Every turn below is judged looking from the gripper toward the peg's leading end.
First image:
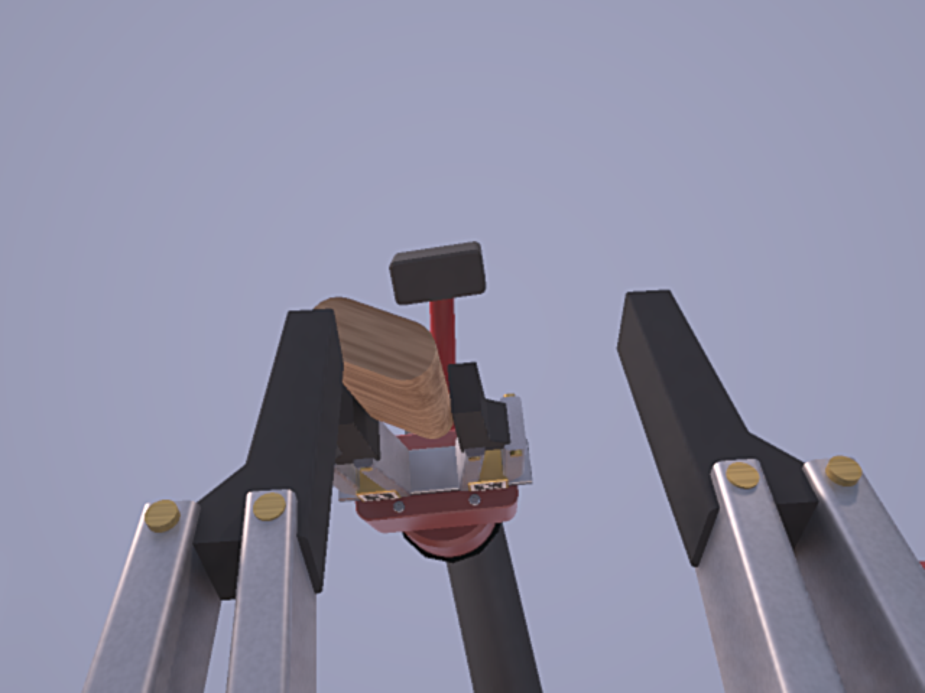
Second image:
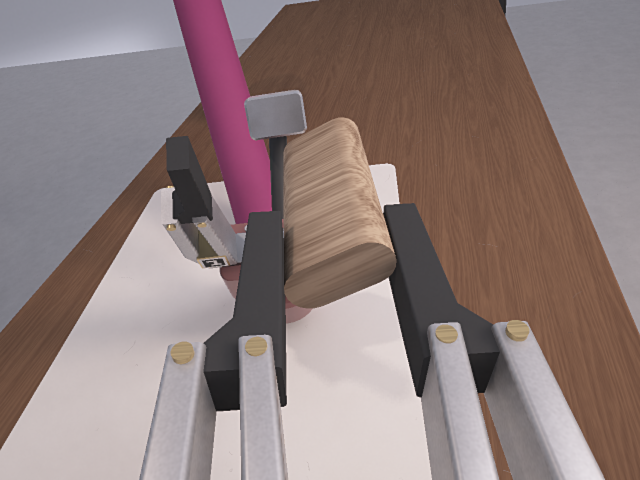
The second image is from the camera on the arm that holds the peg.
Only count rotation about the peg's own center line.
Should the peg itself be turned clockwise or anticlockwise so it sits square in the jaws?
Clockwise
